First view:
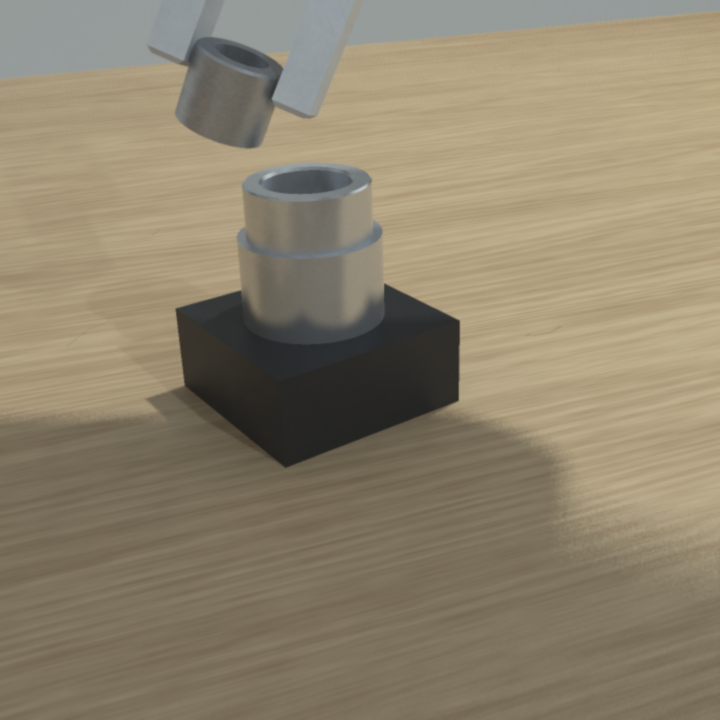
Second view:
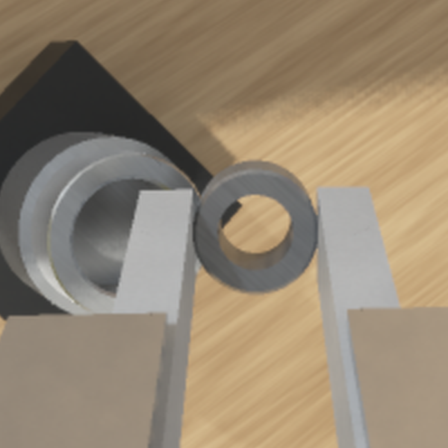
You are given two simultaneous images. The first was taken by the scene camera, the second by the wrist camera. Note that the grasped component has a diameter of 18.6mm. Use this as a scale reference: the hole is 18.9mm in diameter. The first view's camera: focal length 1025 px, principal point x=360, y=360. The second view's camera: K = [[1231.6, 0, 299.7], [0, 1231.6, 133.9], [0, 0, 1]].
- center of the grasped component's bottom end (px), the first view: x=219, y=126
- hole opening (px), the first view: x=306, y=179
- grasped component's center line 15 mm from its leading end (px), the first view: x=241, y=57
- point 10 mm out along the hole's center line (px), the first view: x=304, y=132
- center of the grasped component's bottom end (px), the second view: x=255, y=218
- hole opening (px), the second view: x=131, y=237
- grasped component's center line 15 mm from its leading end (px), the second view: x=255, y=232
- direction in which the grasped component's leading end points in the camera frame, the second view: [-0.04, -0.07, 1.00]
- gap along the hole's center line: 11.7 mm
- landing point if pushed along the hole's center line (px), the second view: x=227, y=210
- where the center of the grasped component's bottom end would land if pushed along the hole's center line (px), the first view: x=224, y=182

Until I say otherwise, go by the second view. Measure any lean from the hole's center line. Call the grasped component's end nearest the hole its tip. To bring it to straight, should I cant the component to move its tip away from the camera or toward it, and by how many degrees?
Tip toward the camera, 21°

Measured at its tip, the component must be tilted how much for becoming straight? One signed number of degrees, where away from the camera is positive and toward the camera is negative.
-21°

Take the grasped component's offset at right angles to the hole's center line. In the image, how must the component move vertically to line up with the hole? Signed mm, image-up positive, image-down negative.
-9.2 mm

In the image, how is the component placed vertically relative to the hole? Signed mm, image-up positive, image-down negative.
+9.2 mm

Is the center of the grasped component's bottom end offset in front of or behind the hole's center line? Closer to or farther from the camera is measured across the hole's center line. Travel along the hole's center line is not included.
behind
